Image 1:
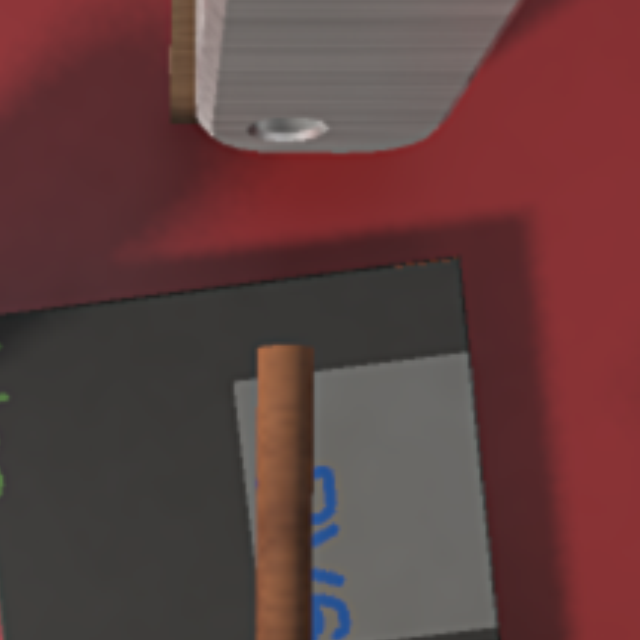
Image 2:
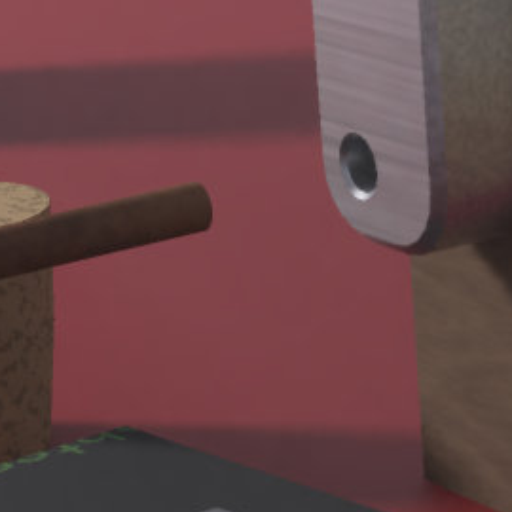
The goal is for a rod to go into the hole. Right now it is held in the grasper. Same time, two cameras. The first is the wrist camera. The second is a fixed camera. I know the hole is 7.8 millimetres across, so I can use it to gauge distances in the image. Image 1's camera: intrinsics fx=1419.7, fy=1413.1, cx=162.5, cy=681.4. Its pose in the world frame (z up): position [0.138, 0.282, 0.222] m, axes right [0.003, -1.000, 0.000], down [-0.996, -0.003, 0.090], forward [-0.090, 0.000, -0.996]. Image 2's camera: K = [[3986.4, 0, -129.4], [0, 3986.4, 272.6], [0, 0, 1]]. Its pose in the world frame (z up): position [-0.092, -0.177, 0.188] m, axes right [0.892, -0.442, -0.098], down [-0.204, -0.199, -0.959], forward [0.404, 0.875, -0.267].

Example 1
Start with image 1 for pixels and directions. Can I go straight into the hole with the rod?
Yes. It's lined up and straight, so slide it straight in.
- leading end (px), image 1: (286, 349)
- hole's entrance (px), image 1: (287, 129)
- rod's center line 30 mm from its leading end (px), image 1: (284, 602)
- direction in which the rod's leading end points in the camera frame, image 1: [0.00, -1.00, -0.09]
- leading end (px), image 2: (199, 206)
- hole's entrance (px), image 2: (358, 166)
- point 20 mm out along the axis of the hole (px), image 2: (231, 195)
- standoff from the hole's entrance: 25.1 mm
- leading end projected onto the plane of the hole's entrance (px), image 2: (359, 169)
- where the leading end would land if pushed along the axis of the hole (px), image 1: (288, 130)

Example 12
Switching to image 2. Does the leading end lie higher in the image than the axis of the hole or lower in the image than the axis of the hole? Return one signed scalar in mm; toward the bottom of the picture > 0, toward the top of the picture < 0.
0.5
